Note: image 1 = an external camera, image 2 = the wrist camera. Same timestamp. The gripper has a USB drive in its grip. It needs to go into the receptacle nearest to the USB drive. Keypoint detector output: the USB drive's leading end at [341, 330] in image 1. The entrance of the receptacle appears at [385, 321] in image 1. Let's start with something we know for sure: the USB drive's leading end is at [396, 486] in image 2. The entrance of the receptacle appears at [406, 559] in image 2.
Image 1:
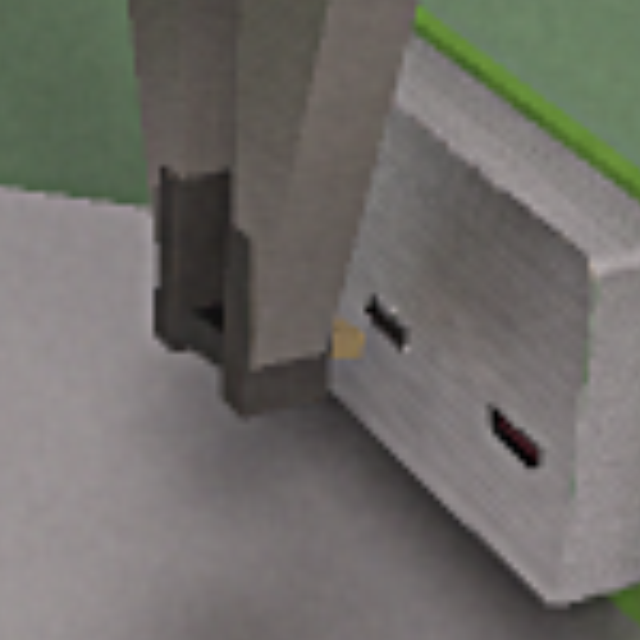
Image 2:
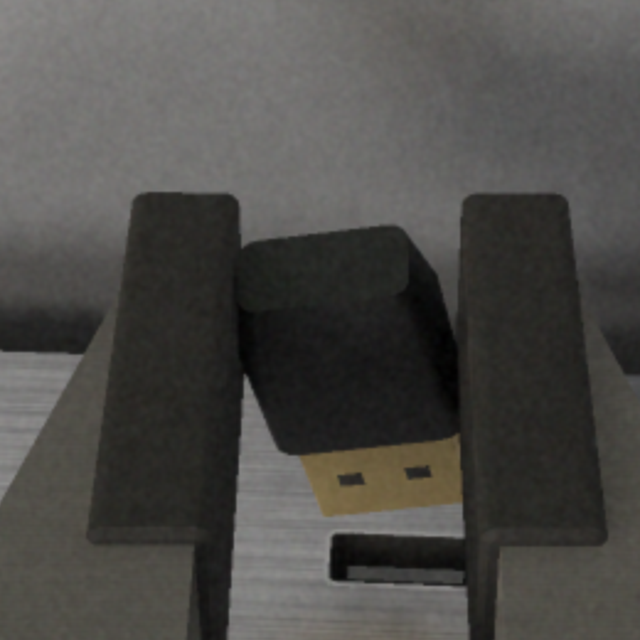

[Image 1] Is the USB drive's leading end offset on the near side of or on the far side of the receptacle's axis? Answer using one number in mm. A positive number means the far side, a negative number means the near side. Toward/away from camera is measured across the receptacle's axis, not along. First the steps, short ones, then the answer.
Image 1: tip at [341, 330], receptacle at [385, 321]
Image 2: tip at [396, 486], receptacle at [406, 559]
Let g be the gap along the axis, d the offset away from image 1's camera, and s the offset downward in image 1
s ≈ 0.0 mm
In image 1 it looks 7.9 mm out along the axis: 0.87 g + 0.49 d = 7.9
In image 2 it looks -0.9 mm across the axis (right is positive): 0.83 d - 0.56 s = -0.9
Solving: g = 9.7 mm, d = -1.1 mm
Final answer: -1.1
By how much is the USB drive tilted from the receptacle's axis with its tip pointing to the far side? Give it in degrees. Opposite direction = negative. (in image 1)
16
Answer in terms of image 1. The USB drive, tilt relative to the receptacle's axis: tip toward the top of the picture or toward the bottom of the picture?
Down
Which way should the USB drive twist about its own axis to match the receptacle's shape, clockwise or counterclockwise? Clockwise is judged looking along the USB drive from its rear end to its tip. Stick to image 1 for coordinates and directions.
Clockwise
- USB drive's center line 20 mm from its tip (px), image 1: [255, 337]
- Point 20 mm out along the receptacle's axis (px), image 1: [286, 342]
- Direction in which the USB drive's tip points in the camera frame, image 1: [0.80, 0.08, 0.59]
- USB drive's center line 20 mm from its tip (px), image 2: [351, 352]
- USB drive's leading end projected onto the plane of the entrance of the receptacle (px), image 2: [394, 566]
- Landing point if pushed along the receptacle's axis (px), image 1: [389, 320]
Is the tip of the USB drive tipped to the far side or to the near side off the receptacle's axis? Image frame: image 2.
Far side
